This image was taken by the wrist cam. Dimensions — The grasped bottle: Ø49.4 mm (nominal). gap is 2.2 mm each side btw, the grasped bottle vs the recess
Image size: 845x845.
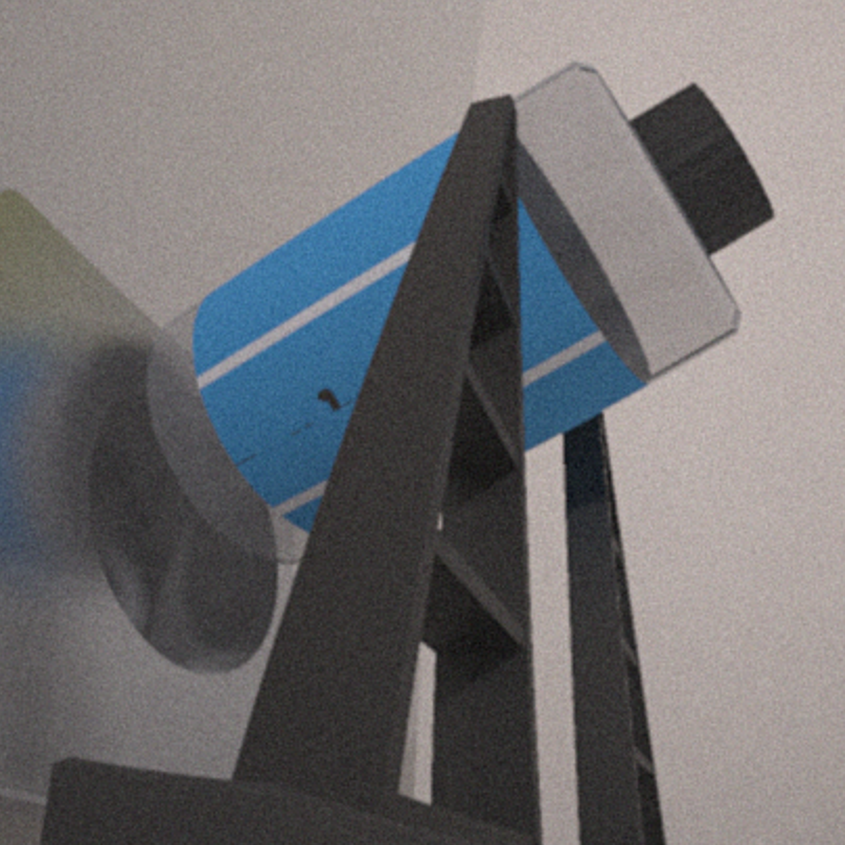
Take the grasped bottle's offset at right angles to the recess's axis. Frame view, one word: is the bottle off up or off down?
up
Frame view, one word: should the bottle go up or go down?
down
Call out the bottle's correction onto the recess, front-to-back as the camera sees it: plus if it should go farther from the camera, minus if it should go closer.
-5 mm
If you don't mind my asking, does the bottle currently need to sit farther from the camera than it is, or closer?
closer
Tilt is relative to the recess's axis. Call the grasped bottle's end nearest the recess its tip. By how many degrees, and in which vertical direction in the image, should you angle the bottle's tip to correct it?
12° up
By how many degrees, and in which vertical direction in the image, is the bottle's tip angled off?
12° down
